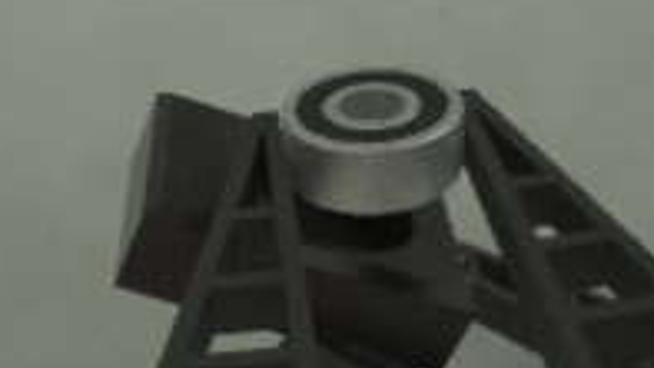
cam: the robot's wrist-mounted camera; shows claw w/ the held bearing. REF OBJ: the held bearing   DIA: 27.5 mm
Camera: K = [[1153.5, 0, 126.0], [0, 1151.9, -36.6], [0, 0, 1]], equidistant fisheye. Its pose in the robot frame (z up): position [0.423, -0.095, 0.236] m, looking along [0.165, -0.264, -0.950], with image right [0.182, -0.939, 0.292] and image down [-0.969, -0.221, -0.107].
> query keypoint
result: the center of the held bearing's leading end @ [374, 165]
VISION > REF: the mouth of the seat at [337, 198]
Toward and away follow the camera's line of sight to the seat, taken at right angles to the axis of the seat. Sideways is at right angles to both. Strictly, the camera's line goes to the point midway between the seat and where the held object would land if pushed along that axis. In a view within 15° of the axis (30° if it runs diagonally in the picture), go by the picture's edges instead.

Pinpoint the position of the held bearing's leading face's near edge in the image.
[356, 213]
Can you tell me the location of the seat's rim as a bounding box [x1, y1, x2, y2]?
[257, 150, 414, 252]
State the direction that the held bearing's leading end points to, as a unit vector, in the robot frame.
[-0.83, -0.41, -0.38]
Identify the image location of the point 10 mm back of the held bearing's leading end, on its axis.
[371, 107]
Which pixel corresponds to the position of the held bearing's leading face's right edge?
[461, 172]
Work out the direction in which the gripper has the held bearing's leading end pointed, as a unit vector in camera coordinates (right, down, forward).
[0.13, 0.93, 0.34]
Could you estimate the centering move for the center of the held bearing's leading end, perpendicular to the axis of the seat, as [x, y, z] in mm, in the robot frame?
[3.6, -0.8, -5.8]
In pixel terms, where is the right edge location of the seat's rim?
[413, 235]
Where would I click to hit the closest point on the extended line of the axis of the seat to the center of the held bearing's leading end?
[364, 141]
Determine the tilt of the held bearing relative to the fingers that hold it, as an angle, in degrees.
90
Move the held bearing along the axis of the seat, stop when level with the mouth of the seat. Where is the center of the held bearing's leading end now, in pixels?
[345, 222]
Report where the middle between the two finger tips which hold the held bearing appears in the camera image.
[365, 120]
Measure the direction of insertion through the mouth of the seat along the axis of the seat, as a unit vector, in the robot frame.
[-0.85, 0.00, -0.53]
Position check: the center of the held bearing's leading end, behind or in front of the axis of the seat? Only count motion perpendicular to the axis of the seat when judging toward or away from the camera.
In front
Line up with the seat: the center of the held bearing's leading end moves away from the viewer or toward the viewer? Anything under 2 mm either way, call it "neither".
Away
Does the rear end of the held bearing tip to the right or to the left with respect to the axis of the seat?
Left
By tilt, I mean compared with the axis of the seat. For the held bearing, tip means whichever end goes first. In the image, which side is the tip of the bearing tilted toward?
Right
